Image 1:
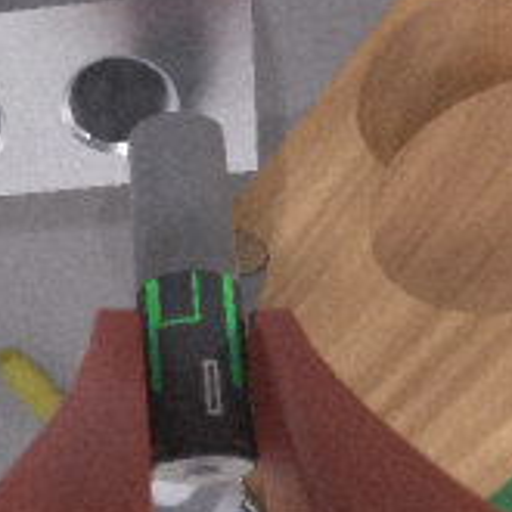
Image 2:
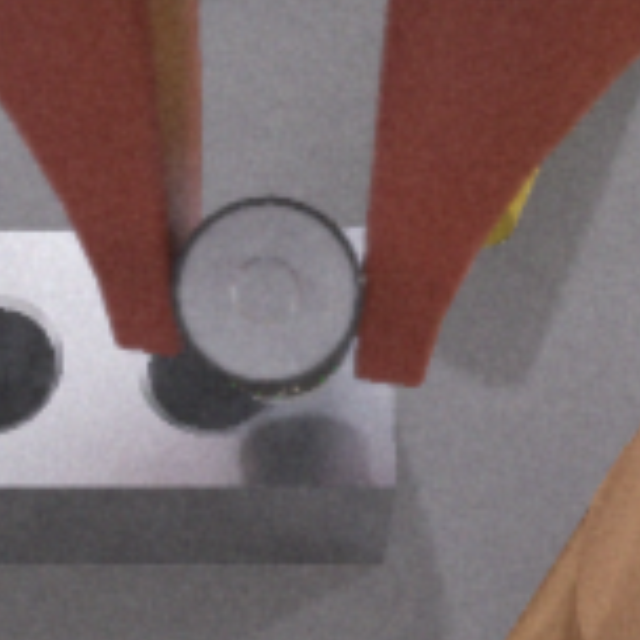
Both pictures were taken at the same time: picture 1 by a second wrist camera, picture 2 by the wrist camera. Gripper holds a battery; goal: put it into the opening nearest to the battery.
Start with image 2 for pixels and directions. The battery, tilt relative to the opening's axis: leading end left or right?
Right

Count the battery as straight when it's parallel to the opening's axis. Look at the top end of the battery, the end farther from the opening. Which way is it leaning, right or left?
Left

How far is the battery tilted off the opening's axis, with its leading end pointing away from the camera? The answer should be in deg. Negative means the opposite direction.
20

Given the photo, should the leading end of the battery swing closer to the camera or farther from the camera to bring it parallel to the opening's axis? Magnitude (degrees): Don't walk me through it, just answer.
Closer, 20 degrees

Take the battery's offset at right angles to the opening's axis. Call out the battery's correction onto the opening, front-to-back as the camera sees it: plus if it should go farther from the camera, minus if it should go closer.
+2 mm

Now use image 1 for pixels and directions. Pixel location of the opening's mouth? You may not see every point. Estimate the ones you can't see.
[119, 106]

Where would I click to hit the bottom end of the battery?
[175, 137]

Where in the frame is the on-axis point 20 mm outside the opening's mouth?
[119, 189]

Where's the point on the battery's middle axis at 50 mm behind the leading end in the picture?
[202, 471]

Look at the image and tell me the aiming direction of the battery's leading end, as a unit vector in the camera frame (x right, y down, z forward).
[-0.05, -0.91, 0.41]

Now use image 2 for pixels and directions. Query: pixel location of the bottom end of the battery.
[282, 339]

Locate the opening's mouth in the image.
[213, 362]

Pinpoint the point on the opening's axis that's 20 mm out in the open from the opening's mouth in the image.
[200, 286]

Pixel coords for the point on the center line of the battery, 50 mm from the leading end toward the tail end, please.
[267, 291]

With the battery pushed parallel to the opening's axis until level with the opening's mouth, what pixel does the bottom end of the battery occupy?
[283, 368]

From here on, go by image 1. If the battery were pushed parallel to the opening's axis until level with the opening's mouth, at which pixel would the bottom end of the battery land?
[173, 105]

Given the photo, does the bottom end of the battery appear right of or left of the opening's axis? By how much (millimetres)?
Right, 8 mm
